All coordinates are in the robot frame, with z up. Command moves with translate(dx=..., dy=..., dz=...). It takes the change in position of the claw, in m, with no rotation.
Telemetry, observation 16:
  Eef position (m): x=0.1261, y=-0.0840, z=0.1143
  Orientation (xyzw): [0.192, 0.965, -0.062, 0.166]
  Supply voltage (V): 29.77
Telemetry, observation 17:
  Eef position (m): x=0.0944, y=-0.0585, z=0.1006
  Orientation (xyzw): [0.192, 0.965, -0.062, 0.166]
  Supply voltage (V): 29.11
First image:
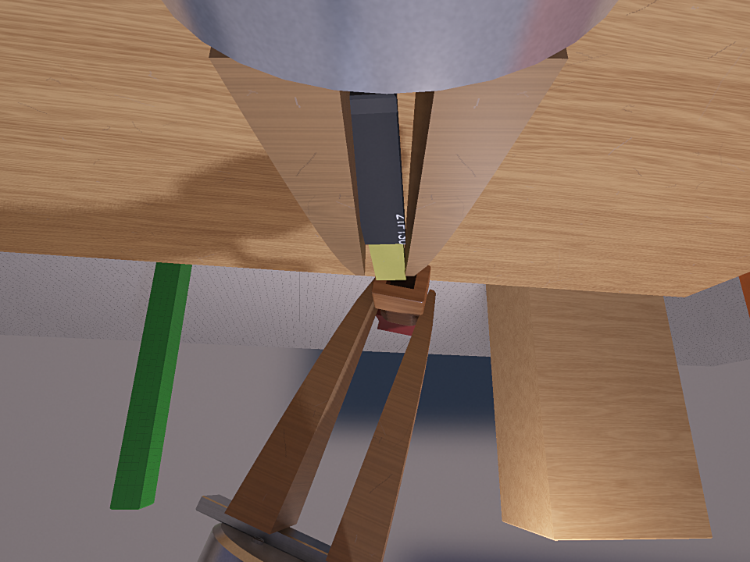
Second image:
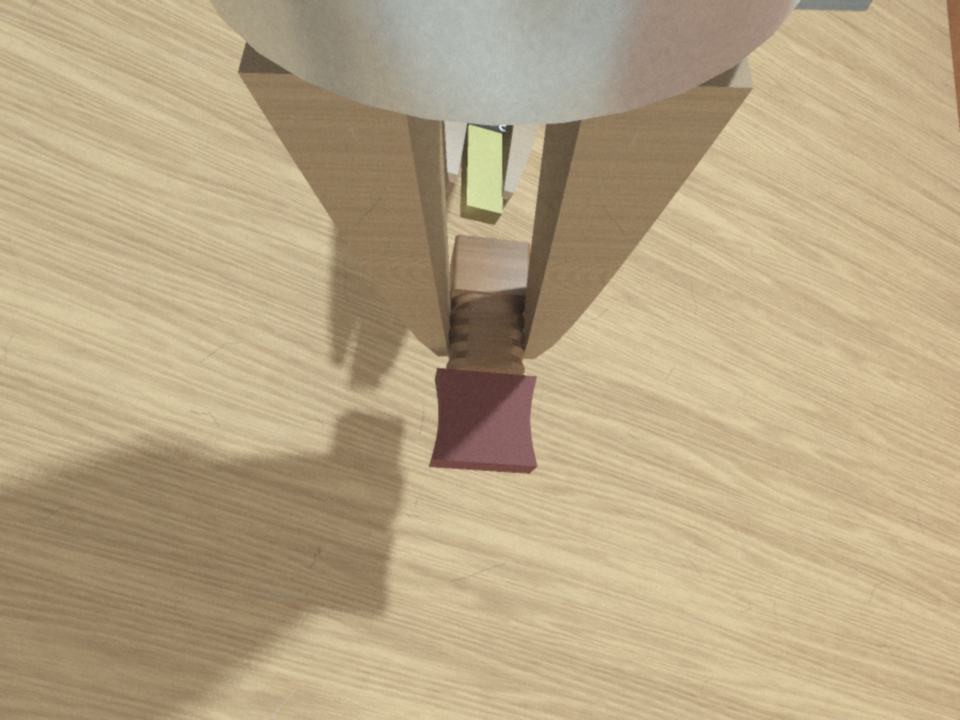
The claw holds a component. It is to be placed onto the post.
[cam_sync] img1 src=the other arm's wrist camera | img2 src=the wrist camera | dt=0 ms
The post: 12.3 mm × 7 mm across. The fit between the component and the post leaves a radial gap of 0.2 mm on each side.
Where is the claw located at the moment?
x=0.0944, y=-0.0585, z=0.1006
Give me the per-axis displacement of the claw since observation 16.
x=-0.0317, y=0.0255, z=-0.0137
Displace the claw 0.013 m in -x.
translate(dx=-0.0130, dy=0.0000, dz=0.0000)
